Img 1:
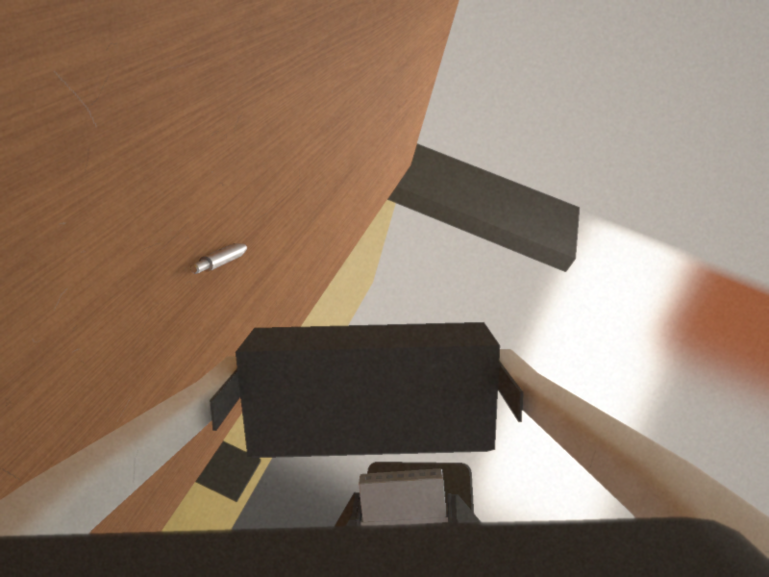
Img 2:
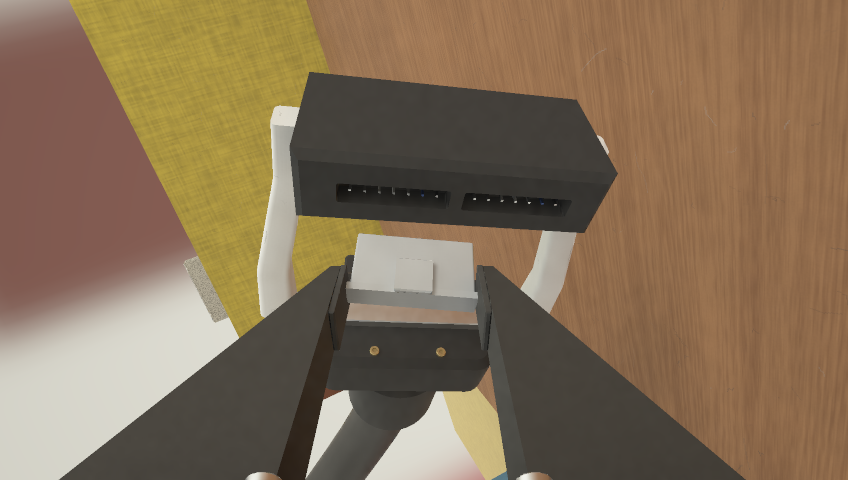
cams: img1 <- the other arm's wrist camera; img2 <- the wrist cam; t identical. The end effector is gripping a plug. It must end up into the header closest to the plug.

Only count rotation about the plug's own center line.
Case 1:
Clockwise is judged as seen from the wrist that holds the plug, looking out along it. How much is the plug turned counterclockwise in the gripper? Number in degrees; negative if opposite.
-5

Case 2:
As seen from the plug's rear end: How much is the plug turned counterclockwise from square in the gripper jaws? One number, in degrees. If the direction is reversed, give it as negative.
-5

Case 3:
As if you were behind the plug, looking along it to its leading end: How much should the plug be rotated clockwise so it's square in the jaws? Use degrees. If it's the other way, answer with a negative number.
-5

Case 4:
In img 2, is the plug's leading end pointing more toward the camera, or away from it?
Away

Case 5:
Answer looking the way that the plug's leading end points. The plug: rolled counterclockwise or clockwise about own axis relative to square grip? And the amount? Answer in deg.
Clockwise, 5°
